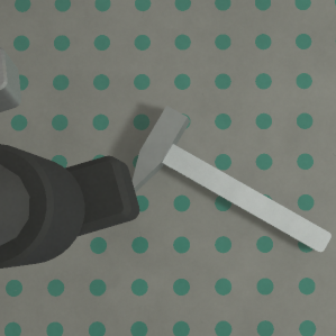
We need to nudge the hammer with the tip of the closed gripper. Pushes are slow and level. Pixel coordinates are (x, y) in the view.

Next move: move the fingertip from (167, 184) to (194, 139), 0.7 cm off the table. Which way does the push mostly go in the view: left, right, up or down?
up

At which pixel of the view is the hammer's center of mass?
(169, 151)

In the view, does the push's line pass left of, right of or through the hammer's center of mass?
Right of it

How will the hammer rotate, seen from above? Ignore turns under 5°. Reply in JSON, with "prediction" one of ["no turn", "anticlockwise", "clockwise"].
{"prediction": "anticlockwise"}
